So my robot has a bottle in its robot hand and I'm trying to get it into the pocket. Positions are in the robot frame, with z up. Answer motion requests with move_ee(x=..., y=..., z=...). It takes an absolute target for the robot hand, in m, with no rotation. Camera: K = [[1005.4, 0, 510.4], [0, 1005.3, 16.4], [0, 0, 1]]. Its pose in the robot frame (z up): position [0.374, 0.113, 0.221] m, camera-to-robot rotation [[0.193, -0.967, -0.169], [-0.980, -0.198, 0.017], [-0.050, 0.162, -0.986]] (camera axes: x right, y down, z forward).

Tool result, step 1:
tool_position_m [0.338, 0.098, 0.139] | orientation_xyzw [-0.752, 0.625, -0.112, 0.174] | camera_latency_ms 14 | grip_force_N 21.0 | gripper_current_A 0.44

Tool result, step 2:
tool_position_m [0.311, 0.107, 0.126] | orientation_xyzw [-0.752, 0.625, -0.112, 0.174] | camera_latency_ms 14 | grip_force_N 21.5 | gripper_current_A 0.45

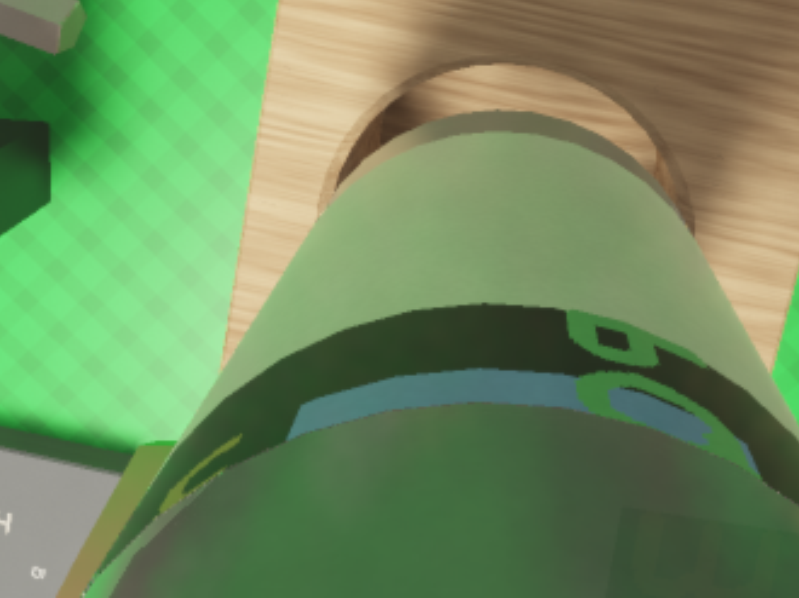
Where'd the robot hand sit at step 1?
[0.338, 0.098, 0.139]
